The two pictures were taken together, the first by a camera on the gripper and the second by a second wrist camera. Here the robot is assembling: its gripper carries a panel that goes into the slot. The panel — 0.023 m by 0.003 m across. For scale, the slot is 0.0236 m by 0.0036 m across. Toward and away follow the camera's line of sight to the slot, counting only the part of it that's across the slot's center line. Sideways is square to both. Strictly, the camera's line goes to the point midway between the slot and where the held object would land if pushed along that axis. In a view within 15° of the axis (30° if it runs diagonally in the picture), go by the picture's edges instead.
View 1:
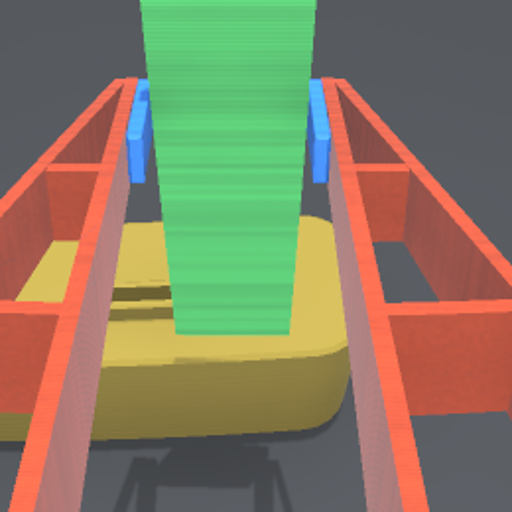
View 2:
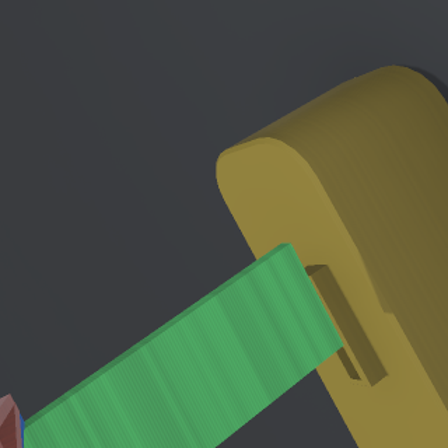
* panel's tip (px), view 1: [232, 329]
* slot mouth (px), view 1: [163, 292]
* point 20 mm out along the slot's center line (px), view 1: [159, 241]
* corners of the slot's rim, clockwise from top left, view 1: [110, 287], [217, 283], [218, 297], [109, 301]
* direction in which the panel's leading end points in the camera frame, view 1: [0.00, 0.68, 0.73]
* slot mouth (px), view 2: [329, 331]
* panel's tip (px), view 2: [313, 293]
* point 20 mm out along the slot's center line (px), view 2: [263, 379]
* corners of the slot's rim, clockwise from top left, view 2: [298, 283], [308, 283], [361, 380], [350, 378]
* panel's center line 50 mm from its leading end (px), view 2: [116, 439]
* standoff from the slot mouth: 8.1 mm
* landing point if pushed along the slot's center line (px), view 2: [341, 273]
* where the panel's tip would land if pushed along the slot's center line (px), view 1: [232, 348]
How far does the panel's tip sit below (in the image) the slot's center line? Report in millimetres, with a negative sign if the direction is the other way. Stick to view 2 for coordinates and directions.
-7.8
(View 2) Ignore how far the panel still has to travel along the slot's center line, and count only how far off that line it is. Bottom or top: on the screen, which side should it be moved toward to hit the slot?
bottom
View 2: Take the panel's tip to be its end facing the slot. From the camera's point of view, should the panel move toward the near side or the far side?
Toward the far side.
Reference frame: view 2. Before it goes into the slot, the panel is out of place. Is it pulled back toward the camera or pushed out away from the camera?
Pulled back
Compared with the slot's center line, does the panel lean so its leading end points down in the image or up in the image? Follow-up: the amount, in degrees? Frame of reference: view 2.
up, 1.4°
